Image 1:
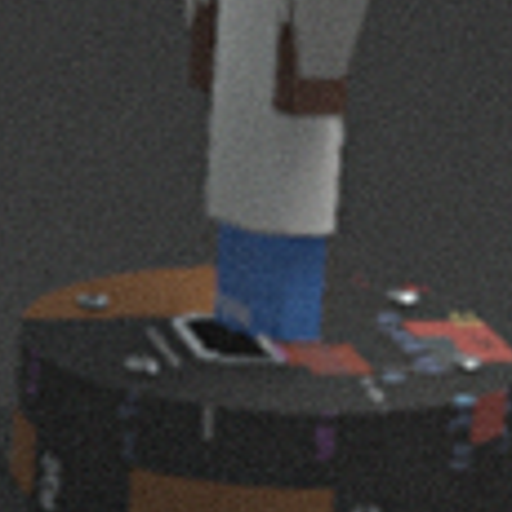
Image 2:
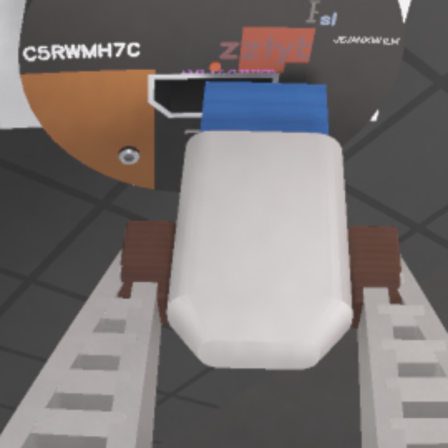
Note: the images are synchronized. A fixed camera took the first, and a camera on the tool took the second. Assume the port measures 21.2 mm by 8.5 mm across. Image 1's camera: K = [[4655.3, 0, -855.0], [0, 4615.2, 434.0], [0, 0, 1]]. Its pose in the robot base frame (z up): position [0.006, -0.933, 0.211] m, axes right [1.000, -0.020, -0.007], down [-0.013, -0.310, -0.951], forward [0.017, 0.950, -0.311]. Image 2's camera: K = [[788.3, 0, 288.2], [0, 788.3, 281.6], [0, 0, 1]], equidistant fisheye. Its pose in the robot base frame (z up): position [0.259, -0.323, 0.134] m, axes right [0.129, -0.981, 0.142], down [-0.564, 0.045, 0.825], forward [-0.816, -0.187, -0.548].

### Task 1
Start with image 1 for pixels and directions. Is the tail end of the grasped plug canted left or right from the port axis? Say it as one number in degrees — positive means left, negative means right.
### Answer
0

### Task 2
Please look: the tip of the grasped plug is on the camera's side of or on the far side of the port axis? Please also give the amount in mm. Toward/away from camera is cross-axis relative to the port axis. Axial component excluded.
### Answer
camera's side, 8 mm

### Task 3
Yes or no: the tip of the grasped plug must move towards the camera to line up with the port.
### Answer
no

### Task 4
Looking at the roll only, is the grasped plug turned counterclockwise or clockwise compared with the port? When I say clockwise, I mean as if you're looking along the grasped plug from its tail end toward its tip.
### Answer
counterclockwise

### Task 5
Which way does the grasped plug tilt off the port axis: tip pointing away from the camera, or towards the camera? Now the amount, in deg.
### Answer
towards, 9 degrees

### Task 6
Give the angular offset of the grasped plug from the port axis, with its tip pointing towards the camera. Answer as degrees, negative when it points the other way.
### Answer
9
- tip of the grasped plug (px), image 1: (261, 328)
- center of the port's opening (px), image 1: (224, 337)
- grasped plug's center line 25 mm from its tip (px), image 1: (274, 142)
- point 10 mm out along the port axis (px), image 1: (229, 266)
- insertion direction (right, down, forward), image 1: [0.01, 0.95, 0.31]
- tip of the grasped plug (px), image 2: (265, 99)
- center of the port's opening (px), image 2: (212, 95)
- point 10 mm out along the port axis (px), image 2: (217, 134)
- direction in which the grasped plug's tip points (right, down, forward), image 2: [0.00, -0.80, 0.60]
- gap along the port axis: 4 mm
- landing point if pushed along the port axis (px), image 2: (262, 85)
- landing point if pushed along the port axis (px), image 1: (259, 356)

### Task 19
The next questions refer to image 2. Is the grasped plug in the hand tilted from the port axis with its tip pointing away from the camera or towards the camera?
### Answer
away

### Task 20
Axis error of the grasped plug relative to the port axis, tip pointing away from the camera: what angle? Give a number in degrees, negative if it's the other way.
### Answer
4
